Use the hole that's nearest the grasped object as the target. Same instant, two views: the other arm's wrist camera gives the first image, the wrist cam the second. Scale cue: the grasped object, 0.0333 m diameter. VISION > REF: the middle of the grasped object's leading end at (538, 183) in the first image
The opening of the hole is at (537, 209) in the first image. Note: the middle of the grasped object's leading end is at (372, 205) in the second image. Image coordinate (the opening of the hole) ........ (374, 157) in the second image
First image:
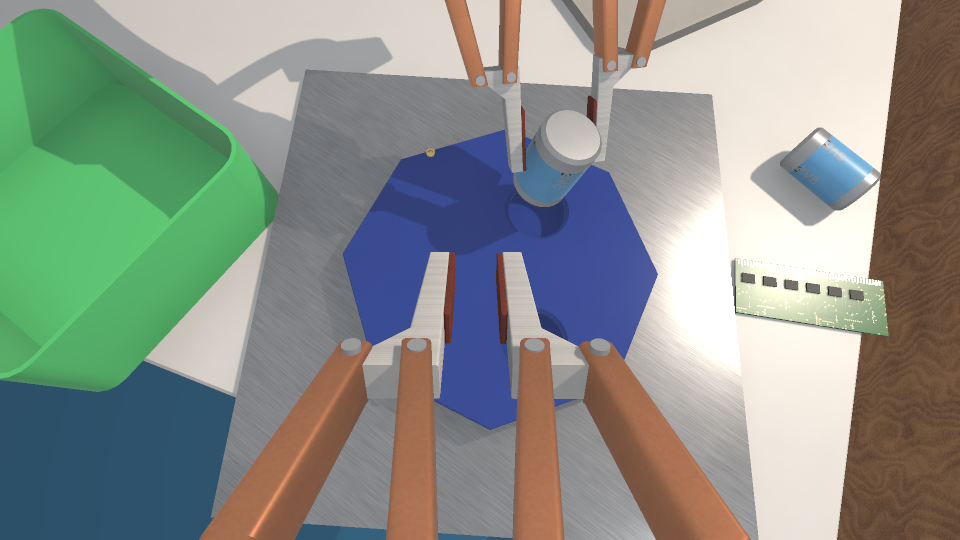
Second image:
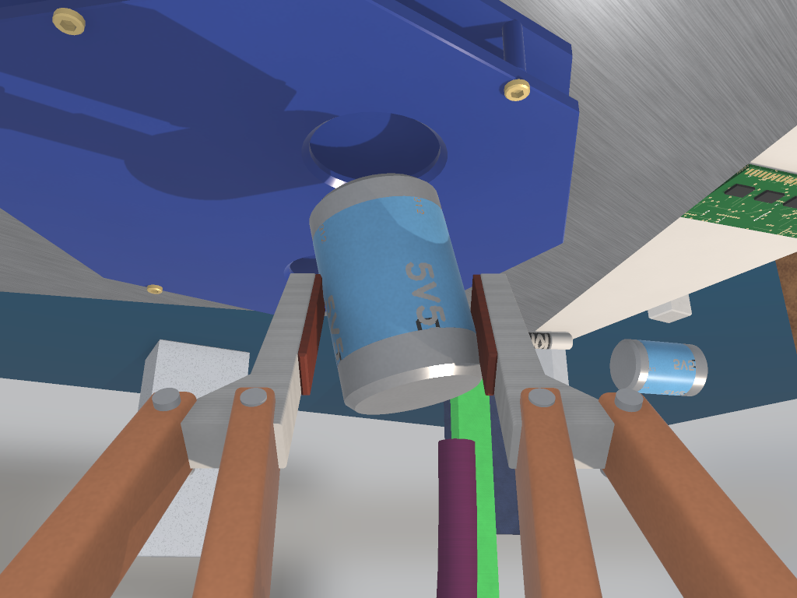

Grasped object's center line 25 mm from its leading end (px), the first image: (554, 161)
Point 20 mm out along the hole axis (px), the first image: (541, 195)
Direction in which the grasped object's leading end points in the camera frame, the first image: [-0.23, 0.33, 0.92]
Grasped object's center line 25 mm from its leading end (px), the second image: (393, 295)
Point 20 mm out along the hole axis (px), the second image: (373, 221)
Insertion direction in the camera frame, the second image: [0.00, -0.93, 0.37]
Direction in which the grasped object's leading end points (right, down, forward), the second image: [-0.22, -0.91, 0.35]
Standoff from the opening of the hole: 19.7 mm
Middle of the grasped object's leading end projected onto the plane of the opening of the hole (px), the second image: (373, 140)
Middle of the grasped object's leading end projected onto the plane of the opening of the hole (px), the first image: (534, 198)

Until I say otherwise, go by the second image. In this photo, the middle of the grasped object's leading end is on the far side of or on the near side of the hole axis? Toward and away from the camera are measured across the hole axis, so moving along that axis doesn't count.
Near side

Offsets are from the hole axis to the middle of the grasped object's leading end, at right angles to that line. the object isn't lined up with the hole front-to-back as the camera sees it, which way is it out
forward, toward the camera

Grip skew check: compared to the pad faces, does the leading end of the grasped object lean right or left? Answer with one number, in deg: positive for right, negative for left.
-13

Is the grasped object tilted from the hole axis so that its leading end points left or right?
Left

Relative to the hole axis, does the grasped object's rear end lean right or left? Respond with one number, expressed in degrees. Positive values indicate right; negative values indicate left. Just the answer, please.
+13

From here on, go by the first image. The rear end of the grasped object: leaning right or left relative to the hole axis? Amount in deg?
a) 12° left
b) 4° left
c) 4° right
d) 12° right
d

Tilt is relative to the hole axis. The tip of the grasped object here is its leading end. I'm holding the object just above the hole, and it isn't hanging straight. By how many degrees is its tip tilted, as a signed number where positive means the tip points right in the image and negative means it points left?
-12°

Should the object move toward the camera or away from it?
toward

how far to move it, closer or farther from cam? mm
closer, 7.2 mm
